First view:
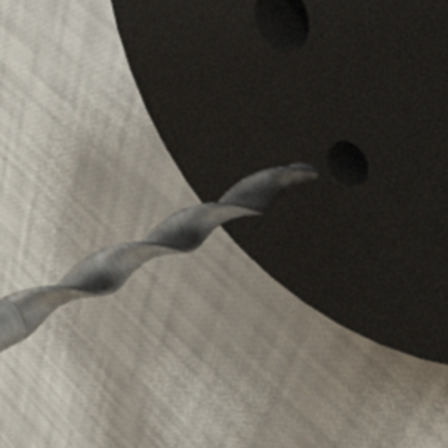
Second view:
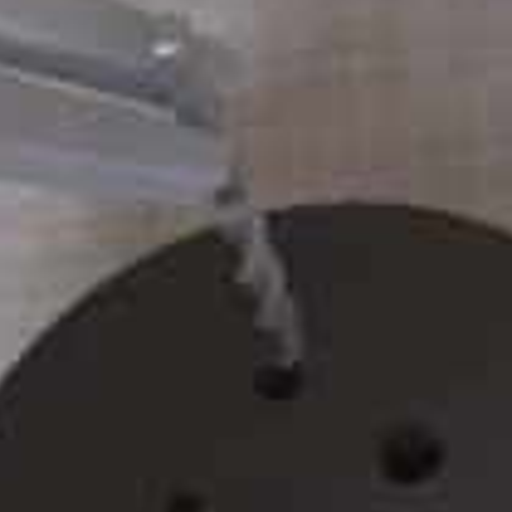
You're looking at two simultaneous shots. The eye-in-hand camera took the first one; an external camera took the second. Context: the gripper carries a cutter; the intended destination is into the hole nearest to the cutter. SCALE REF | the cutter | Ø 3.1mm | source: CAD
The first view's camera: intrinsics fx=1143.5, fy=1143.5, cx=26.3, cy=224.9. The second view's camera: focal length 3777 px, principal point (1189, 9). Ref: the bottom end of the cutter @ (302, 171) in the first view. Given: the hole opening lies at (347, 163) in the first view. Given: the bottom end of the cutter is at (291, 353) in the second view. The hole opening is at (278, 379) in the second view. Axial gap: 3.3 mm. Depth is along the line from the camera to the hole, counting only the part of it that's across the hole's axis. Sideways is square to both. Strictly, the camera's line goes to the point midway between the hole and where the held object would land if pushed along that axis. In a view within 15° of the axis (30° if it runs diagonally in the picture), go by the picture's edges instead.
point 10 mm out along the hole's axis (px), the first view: (258, 209)
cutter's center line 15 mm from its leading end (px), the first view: (160, 243)
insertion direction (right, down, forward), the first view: [0.78, -0.36, 0.51]
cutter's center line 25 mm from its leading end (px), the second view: (234, 207)
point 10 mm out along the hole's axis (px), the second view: (256, 325)
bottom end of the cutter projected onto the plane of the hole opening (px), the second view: (298, 371)
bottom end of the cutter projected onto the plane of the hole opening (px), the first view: (330, 157)
